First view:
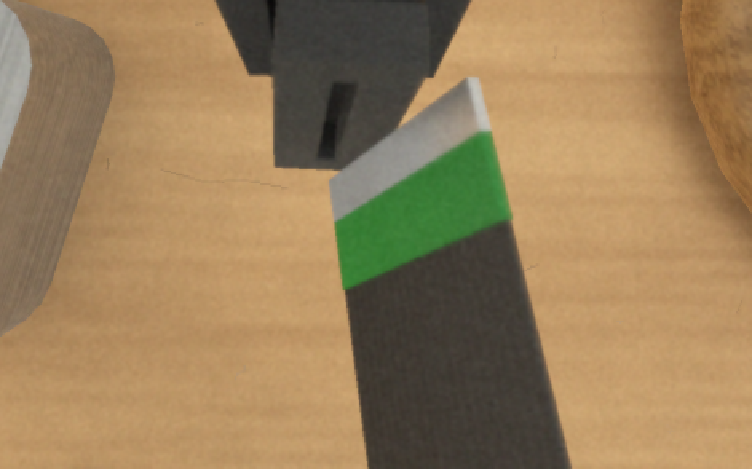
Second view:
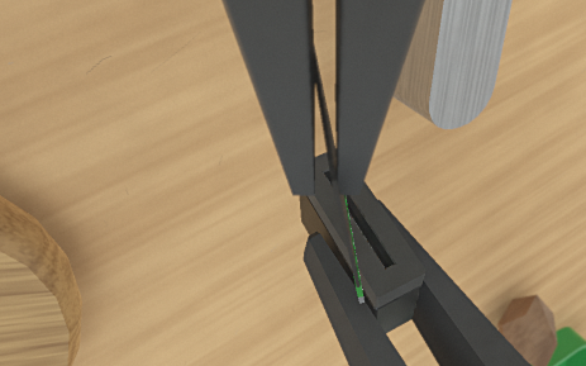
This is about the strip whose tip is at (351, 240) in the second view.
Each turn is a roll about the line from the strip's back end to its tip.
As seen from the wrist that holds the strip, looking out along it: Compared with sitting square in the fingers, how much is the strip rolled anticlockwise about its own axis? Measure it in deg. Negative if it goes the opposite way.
8

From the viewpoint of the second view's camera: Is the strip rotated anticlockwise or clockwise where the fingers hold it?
anticlockwise

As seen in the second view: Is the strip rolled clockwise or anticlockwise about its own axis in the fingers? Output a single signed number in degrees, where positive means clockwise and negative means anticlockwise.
-8
